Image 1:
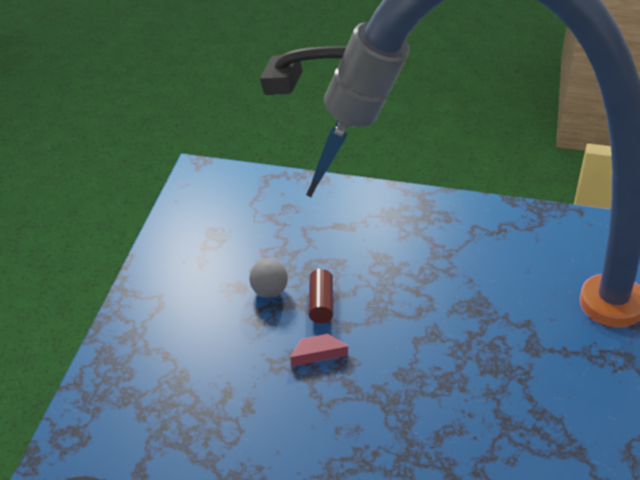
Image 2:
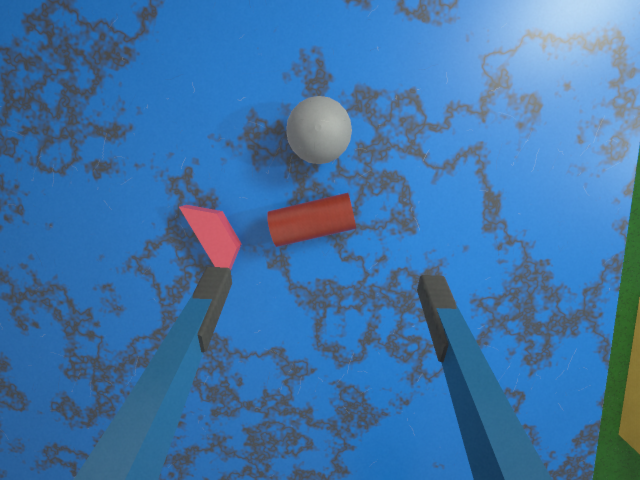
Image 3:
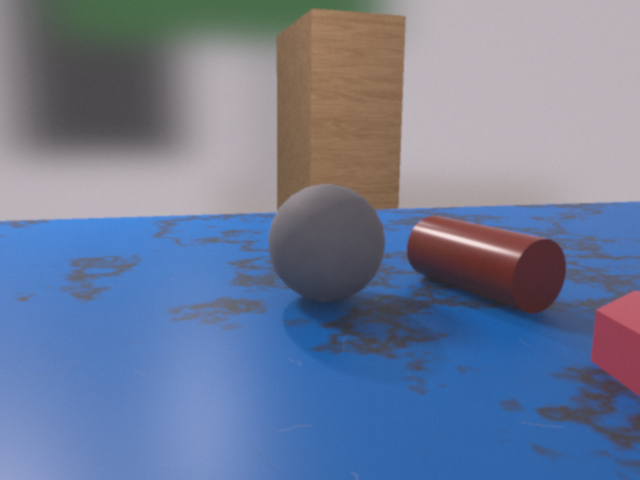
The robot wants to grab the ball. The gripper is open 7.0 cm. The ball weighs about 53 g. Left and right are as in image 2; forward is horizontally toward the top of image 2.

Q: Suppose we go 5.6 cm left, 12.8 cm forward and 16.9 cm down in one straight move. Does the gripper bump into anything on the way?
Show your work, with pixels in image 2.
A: Path of the gripper's tip: (324, 279) to (253, 49)
Height above the table: 21.9 cm to 5.0 cm
Nothing is in the way.
Answer: No.
